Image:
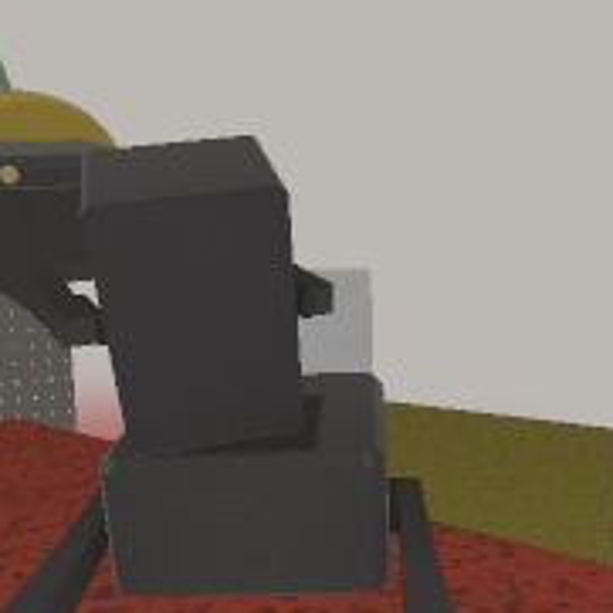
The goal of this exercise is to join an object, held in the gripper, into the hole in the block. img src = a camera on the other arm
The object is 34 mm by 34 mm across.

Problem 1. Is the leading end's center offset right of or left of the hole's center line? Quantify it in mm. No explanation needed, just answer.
5.7 mm left
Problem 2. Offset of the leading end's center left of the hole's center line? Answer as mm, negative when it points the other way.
5.7
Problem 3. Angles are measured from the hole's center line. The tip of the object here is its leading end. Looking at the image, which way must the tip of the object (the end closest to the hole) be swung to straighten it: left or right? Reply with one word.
left
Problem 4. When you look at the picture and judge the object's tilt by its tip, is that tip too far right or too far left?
The tip is too far right.
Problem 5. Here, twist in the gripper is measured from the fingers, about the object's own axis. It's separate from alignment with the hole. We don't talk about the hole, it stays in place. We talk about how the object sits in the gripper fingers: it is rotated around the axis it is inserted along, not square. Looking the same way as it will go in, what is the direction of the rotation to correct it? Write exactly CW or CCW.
CCW
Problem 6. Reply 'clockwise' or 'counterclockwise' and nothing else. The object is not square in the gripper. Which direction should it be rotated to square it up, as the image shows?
counterclockwise
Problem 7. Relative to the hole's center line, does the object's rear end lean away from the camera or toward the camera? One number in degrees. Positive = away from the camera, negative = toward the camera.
-13
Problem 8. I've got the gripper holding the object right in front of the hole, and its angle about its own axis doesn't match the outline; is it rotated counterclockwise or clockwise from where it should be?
It's rotated 15° counterclockwise from where it should be.
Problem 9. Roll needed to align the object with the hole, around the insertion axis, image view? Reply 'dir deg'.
cw 15
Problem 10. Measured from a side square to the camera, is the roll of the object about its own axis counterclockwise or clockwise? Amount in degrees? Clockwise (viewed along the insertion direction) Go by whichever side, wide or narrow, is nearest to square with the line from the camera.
2° counterclockwise
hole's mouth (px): (239, 421)
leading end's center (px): (210, 402)
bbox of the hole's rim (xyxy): [139, 393, 323, 454]
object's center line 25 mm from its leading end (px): (195, 294)
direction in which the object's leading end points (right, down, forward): [0.03, 0.83, 0.55]
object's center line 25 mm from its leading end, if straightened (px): (199, 285)
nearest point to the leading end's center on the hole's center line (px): (237, 400)
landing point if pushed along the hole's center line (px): (212, 423)
